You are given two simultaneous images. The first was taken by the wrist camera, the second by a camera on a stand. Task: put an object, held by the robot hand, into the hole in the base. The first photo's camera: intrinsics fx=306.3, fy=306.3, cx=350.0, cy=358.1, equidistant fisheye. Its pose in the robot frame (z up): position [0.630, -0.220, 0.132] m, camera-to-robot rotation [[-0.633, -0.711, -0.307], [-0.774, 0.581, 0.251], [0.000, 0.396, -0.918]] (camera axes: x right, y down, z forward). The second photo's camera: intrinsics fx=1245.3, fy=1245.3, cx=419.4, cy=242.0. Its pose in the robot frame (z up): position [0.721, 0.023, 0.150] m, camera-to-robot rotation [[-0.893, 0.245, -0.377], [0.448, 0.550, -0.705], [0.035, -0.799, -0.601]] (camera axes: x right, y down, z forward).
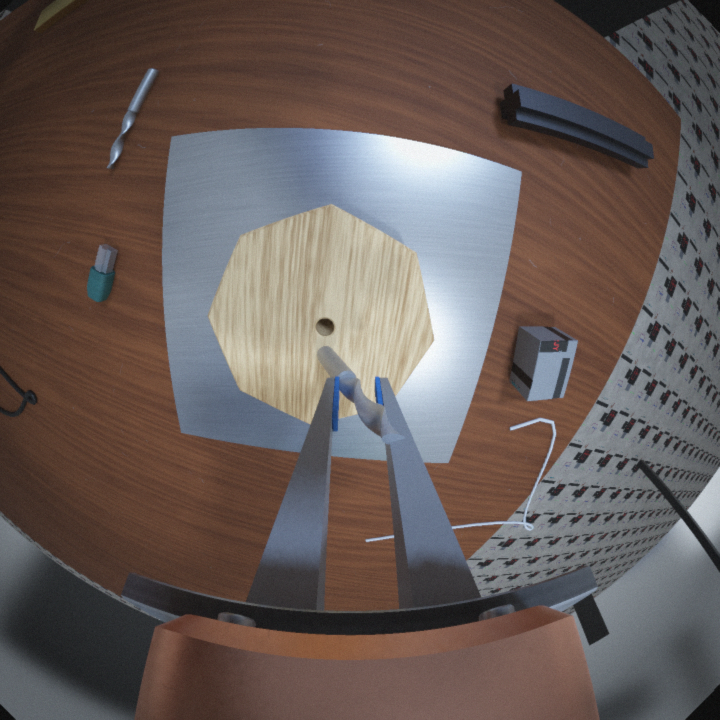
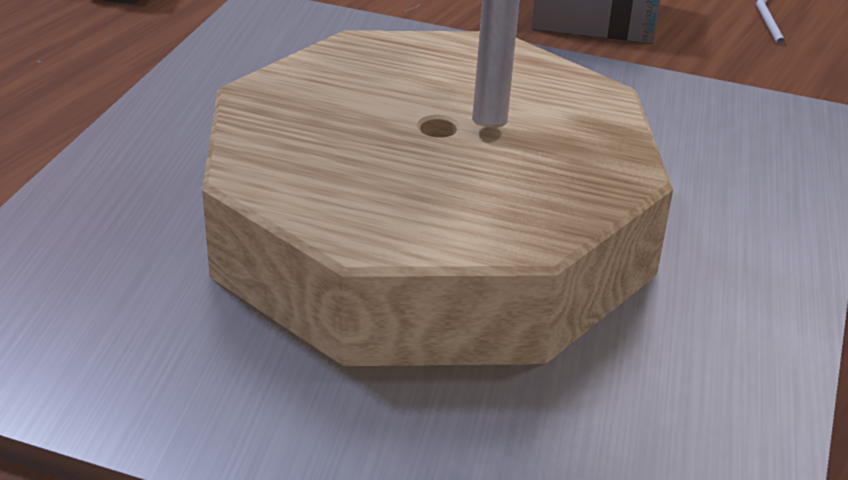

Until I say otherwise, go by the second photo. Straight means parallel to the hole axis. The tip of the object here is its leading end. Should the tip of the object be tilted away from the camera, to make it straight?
Yes
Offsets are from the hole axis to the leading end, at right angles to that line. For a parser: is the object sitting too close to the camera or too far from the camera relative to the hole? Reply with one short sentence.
It is too close to the camera.
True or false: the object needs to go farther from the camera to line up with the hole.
True
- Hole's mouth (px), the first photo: (324, 327)
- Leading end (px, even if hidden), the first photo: (324, 353)
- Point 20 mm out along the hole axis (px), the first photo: (320, 343)
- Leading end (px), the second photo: (489, 124)
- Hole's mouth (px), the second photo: (438, 125)
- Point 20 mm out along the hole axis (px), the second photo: (442, 45)
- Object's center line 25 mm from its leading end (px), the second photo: (499, 10)
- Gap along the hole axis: 2.4 mm
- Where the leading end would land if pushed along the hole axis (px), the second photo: (488, 133)
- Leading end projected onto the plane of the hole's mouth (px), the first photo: (325, 351)
